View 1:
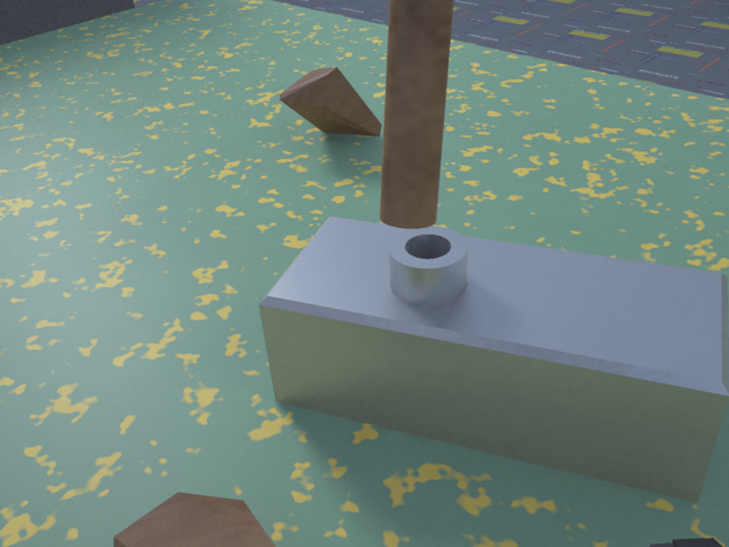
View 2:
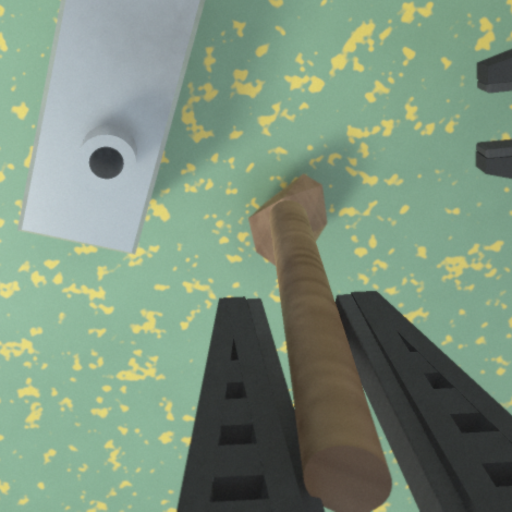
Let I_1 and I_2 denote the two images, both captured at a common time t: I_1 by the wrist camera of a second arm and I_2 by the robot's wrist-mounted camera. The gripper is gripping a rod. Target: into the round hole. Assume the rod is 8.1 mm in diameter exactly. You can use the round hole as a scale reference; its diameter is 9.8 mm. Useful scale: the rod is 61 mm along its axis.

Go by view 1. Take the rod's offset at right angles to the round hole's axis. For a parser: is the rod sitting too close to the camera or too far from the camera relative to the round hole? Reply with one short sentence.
It is too close to the camera.
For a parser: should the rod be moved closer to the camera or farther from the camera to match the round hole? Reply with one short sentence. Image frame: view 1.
It should be moved farther from the camera.
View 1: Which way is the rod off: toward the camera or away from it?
Toward the camera, 42.3 mm.
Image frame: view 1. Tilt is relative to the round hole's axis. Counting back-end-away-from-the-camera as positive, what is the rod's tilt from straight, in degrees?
11 degrees
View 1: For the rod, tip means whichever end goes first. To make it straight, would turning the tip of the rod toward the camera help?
No
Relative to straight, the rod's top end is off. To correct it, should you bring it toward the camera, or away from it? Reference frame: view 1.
toward
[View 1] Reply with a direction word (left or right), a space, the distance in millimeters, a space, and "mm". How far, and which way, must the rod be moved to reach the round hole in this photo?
right 3.3 mm
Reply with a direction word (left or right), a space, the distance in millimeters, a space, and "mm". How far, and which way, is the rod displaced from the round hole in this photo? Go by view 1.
left 3.3 mm
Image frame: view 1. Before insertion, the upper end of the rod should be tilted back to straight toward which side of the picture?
Left
